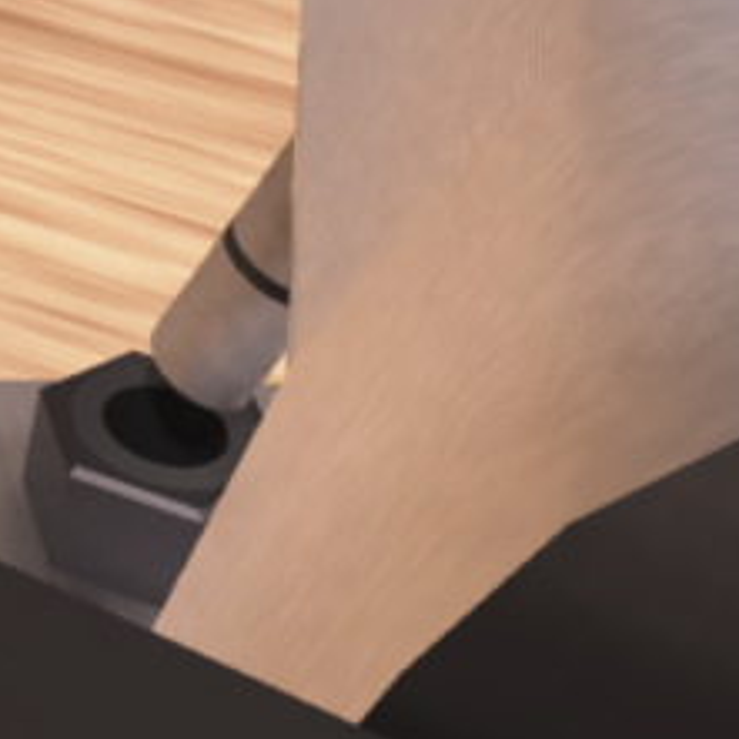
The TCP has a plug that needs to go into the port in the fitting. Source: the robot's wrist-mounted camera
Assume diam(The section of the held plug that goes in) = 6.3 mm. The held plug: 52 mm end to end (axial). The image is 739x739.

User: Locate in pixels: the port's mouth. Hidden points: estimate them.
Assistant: (165, 426)
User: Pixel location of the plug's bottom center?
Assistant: (192, 376)
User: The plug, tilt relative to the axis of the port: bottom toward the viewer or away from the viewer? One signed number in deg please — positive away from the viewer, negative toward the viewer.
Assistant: 3
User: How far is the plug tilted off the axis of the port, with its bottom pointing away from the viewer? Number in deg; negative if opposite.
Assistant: 3
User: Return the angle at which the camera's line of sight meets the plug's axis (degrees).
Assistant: 55
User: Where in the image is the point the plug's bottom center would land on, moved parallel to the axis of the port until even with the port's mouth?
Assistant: (184, 409)
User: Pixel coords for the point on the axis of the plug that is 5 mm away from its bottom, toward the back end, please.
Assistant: (237, 314)
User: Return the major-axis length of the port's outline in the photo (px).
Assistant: 130
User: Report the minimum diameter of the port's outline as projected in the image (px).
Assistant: 76
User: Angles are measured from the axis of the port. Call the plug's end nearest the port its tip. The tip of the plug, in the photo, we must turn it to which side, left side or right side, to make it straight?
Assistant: right
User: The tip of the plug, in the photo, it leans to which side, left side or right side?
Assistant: left
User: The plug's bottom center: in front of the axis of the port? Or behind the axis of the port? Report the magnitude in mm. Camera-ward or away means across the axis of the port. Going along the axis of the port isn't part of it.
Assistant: 2.0 mm behind
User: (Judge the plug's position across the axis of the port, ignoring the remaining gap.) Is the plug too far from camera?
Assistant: Yes
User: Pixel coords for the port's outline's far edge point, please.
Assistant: (173, 389)
